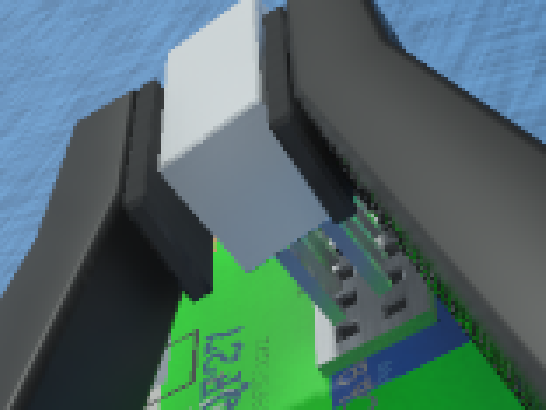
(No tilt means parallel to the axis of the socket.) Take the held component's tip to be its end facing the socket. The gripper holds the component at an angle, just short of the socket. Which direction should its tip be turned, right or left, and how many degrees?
Left, 5 degrees

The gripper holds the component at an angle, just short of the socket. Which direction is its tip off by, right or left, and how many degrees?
Right, 5 degrees
